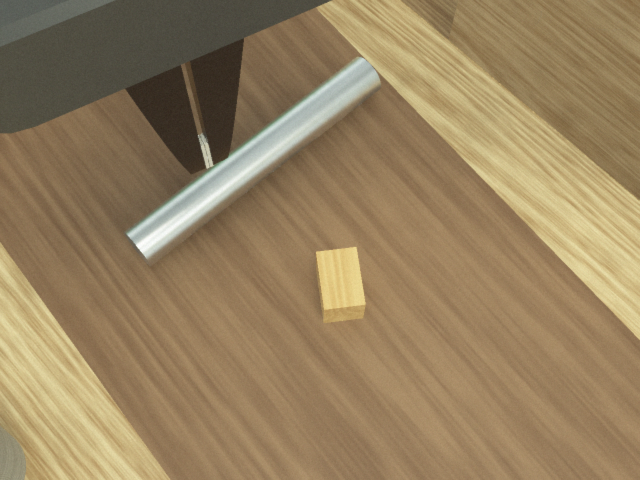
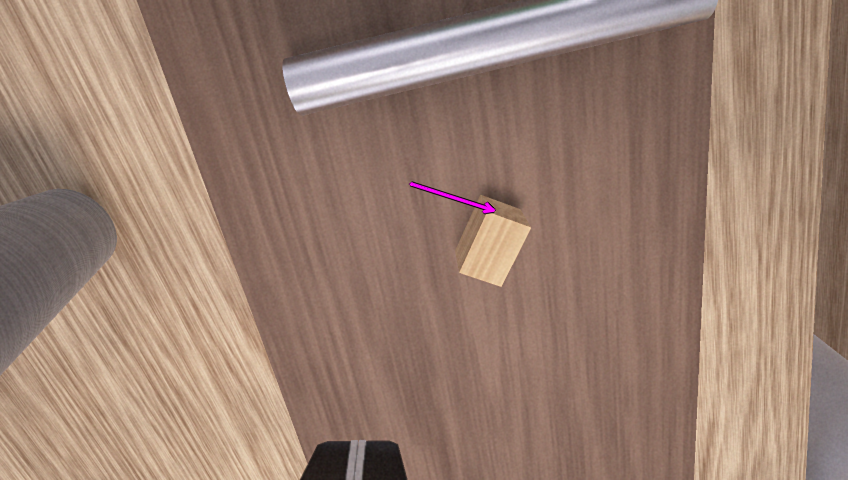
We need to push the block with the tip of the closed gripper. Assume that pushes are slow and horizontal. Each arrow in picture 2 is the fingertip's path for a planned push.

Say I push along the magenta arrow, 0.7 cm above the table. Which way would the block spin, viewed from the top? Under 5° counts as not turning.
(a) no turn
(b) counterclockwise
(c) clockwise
c
